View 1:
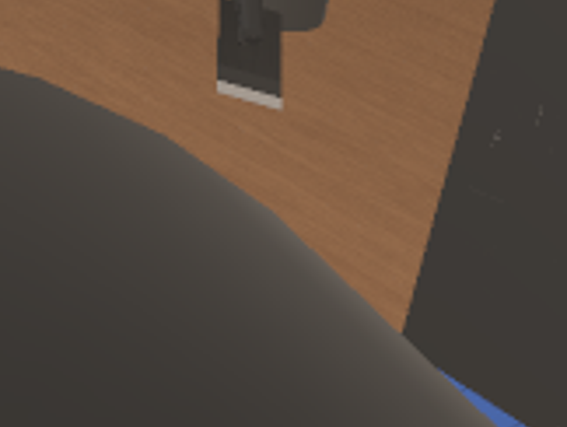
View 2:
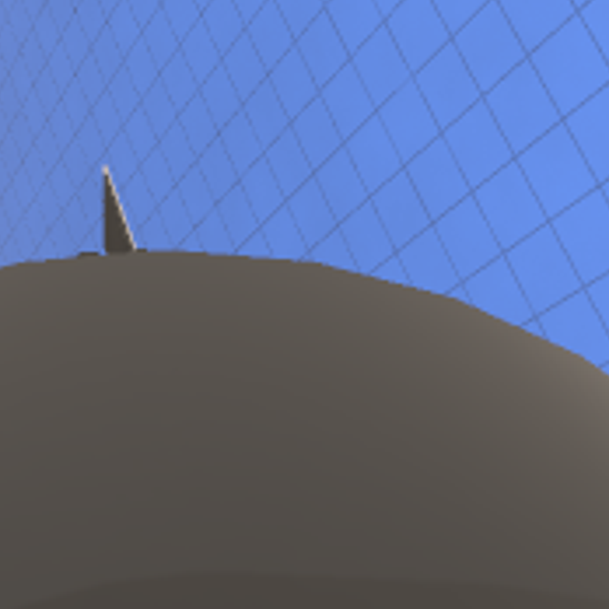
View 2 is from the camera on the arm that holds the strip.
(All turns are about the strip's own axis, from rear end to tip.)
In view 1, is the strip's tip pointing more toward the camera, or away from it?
toward
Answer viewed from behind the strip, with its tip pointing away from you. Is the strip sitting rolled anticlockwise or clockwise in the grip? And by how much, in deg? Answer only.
anticlockwise, 19 deg
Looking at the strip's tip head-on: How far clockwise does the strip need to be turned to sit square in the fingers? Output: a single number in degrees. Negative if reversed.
-19
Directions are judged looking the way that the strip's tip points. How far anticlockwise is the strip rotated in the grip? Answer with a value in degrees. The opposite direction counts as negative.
+19
